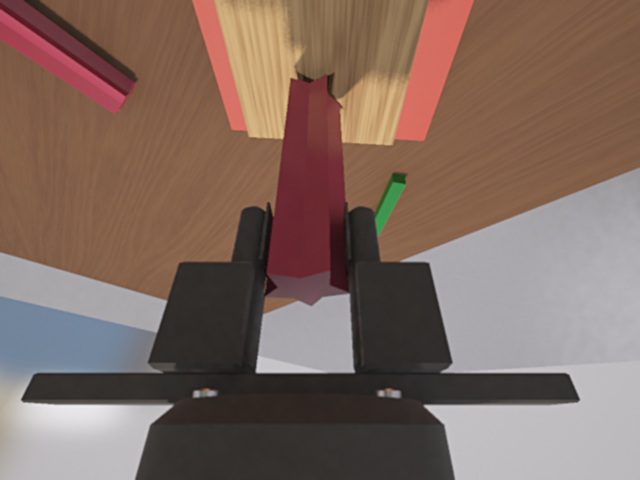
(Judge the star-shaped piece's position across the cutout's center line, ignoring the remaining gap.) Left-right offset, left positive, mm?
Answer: 1 mm

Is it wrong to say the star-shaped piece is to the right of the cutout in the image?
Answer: Yes

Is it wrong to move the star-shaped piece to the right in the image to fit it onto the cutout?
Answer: No

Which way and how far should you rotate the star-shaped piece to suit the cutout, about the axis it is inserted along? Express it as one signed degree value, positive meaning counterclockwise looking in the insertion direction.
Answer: -5.9°

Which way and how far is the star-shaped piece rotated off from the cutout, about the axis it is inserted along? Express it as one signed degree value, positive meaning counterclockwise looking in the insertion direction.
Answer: +5.9°

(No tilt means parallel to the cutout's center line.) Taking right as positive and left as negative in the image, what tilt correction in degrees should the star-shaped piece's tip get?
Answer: 5.1°

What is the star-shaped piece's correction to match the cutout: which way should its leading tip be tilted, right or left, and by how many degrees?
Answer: Right, 5.1 degrees

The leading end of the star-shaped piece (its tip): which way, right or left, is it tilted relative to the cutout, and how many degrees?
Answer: Left, 5.1°

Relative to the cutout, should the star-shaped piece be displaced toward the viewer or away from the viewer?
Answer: Away from the viewer

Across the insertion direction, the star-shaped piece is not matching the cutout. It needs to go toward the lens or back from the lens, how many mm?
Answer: Back from the lens, 2 mm.

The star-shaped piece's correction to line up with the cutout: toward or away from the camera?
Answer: Away
